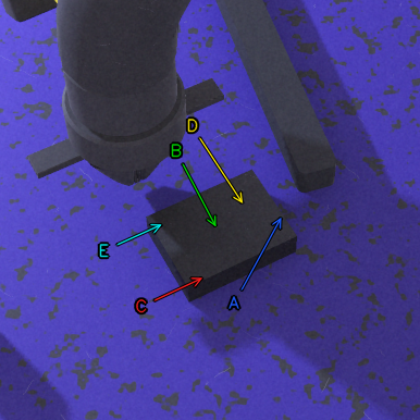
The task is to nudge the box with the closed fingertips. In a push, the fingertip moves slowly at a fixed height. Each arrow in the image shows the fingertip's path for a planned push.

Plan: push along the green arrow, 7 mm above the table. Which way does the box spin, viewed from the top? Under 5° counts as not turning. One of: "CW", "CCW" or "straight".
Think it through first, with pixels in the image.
The push goes from (182, 164) to (215, 225).
In the image, it goes mostly down.
The center of mass is at (221, 234).
The push's line passes through the center of mass.
Pushing down, through the center of mass, slides it with almost no turn.
Answer: straight
